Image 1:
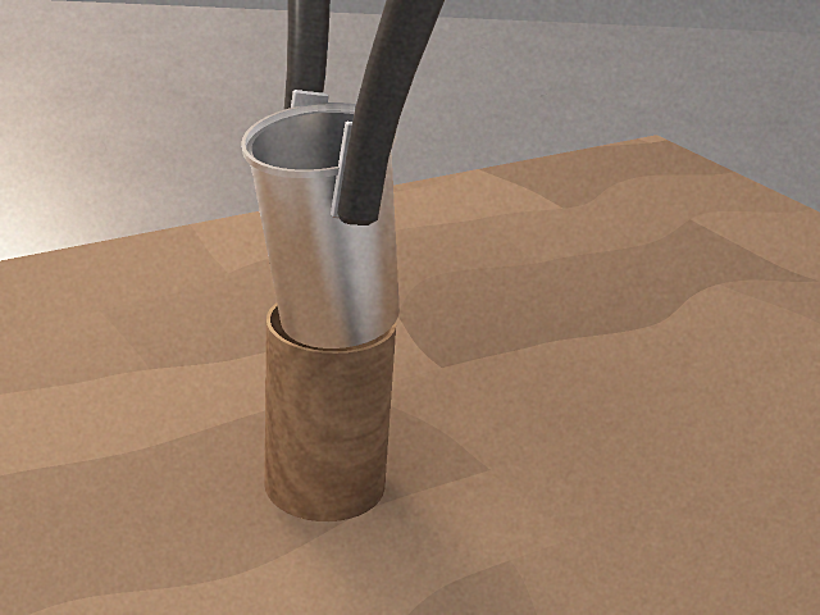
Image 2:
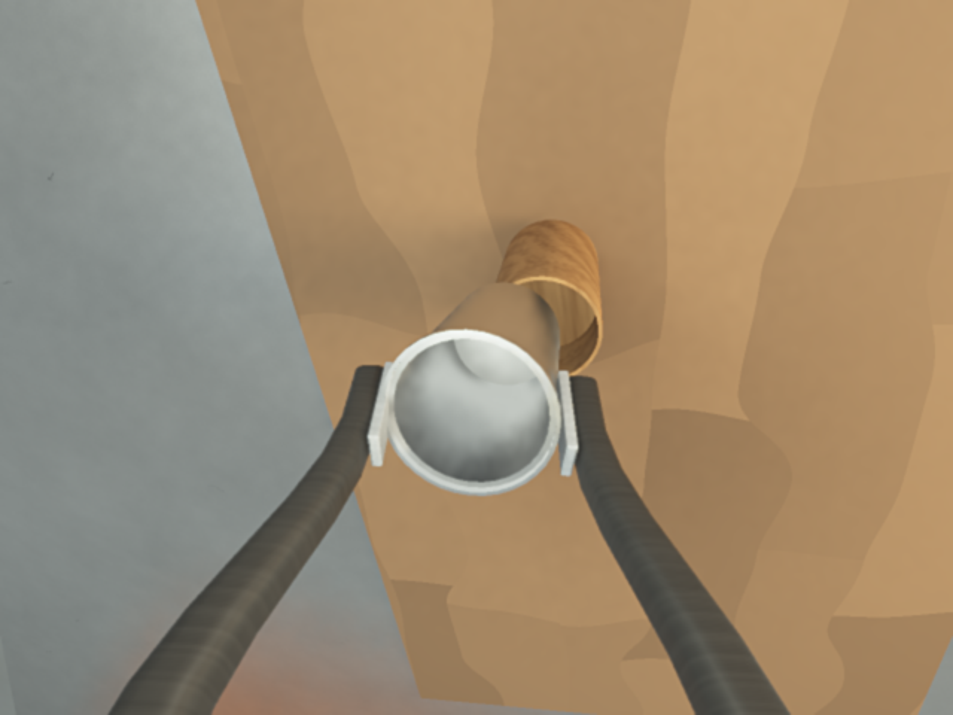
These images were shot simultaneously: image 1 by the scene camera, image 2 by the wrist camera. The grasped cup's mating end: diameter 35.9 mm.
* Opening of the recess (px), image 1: [331, 319]
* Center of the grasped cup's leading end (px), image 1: [340, 313]
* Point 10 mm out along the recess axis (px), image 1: [332, 291]
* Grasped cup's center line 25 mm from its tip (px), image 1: [331, 241]
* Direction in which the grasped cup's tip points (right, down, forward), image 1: [0.07, 0.83, 0.56]
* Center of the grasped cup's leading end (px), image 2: [504, 336]
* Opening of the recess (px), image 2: [541, 332]
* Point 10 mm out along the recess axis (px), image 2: [539, 346]
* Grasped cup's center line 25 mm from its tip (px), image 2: [492, 364]
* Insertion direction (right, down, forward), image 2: [0.16, -0.50, 0.85]
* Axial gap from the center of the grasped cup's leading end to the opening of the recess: 8.9 mm
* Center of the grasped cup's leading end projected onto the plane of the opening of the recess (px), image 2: [507, 324]
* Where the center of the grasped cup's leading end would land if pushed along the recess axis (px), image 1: [338, 338]

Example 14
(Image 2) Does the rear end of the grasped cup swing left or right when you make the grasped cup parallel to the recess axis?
Right

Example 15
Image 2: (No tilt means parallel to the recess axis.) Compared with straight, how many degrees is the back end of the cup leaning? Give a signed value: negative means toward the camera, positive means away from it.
-9°

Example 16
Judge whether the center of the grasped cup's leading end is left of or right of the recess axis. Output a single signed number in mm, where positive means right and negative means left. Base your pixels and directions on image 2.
-11.7

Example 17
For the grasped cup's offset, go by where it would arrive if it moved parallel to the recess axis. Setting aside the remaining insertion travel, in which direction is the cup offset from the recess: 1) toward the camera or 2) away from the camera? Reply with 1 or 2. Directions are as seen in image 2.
1

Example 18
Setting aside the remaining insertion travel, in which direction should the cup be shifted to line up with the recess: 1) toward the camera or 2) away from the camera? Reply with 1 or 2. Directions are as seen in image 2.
2

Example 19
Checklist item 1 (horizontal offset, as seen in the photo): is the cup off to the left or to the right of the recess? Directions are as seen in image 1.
Right

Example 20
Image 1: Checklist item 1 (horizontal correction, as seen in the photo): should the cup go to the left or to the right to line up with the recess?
Left
